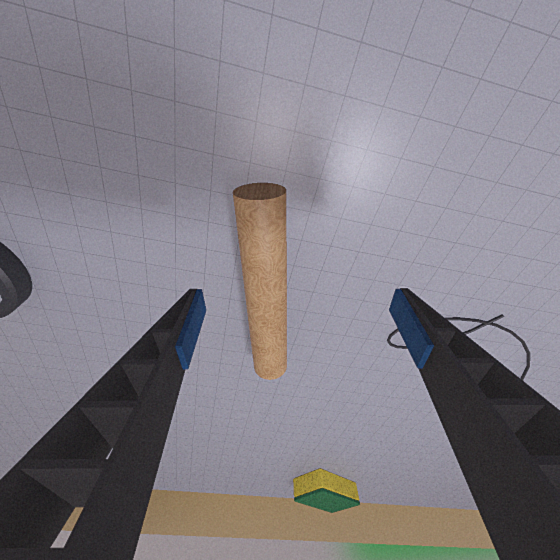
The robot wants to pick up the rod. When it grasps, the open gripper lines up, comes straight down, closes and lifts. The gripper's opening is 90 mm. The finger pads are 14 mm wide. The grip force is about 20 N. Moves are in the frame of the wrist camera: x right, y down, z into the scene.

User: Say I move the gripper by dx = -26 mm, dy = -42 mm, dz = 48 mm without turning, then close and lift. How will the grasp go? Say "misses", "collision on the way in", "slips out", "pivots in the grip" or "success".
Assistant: slips out
